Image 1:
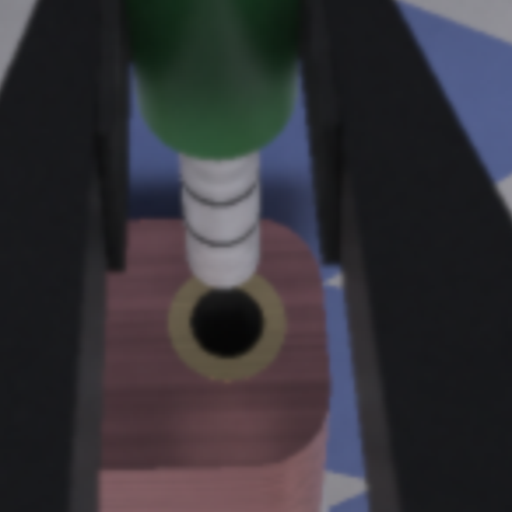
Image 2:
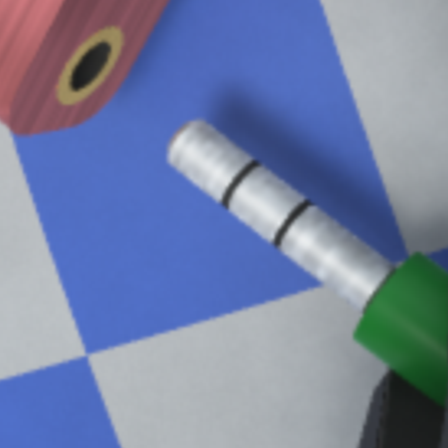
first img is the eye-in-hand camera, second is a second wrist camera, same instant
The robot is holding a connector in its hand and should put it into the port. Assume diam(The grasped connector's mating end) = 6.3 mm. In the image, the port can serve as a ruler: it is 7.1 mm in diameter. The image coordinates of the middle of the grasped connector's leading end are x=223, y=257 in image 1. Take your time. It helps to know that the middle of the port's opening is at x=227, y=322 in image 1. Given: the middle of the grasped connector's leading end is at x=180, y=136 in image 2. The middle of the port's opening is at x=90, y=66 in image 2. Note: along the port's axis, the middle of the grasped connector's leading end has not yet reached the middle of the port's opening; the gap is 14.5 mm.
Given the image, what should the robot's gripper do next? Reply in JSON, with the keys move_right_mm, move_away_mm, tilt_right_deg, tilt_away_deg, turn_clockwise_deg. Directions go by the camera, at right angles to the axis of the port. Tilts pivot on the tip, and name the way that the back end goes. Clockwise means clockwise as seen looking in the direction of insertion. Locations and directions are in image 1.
{"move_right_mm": 0.1, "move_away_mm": 0.1, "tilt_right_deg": 0, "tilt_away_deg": 0, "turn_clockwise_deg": 0}
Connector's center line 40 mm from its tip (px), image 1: x=213, y=16
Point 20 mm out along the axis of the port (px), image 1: x=223, y=228
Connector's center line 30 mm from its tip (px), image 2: x=386, y=295
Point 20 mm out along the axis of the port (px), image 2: x=216, y=165
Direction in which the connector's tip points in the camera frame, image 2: [-0.80, -0.57, 0.19]
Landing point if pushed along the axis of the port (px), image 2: x=89, y=65
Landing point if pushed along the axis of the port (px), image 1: x=225, y=323
